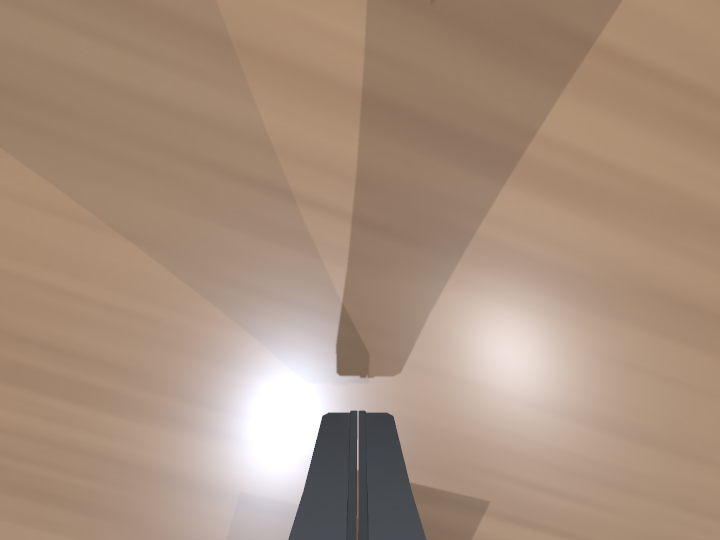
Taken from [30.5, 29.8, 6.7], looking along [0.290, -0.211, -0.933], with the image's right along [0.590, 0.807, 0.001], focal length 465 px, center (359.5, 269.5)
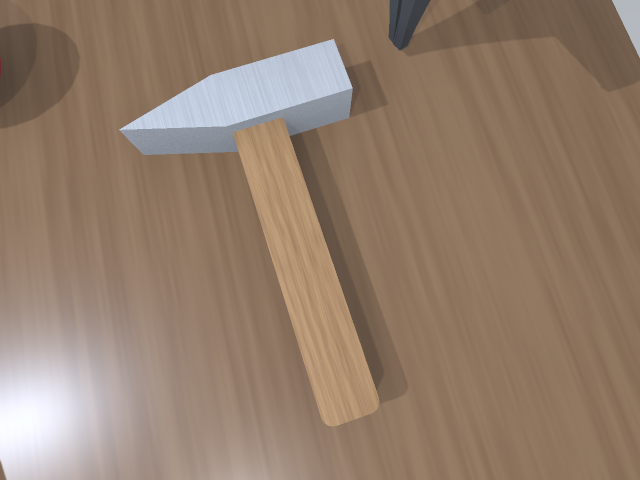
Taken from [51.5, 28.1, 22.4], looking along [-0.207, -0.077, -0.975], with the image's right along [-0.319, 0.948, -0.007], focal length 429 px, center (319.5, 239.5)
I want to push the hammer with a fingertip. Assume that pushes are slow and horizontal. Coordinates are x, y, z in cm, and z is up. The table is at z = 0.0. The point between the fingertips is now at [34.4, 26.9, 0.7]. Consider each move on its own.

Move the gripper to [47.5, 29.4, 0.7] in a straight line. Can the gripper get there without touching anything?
Yes

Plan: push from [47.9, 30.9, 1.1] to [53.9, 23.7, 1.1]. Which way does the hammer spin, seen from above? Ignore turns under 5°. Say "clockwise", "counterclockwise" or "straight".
clockwise

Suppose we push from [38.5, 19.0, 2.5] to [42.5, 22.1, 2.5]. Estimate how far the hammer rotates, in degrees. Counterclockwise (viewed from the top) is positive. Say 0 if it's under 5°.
0

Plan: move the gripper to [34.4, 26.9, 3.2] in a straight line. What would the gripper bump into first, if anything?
Nothing

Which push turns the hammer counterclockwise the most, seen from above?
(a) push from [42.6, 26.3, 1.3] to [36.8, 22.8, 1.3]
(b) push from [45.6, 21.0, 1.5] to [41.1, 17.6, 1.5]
(a)

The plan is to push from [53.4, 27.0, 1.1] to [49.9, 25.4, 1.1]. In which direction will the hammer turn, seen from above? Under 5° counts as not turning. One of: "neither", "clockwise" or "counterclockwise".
neither

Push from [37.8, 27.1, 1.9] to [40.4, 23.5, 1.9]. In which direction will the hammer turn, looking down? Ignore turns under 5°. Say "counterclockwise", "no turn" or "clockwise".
no turn

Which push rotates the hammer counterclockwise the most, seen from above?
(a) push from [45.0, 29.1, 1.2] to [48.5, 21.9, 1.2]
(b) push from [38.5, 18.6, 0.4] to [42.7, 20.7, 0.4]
(b)

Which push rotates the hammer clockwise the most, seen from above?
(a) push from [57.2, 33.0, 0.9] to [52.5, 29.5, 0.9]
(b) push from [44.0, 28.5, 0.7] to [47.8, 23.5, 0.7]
(b)

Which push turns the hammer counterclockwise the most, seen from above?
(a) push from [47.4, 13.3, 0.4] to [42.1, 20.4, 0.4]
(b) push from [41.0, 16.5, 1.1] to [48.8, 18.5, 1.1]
(b)
